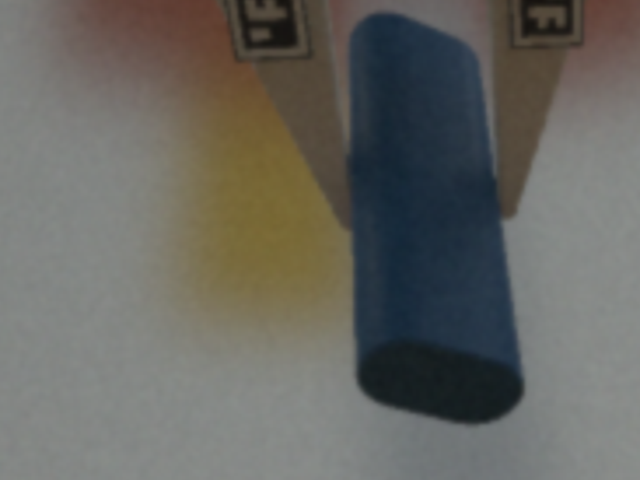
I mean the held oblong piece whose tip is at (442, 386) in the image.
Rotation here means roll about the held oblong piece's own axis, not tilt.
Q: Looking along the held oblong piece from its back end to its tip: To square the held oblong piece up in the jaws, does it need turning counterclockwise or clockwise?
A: Clockwise

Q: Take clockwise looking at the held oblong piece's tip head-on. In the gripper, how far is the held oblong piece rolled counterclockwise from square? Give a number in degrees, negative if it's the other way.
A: -26

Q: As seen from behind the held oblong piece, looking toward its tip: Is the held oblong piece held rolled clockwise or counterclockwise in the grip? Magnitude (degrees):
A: Counterclockwise, 26°
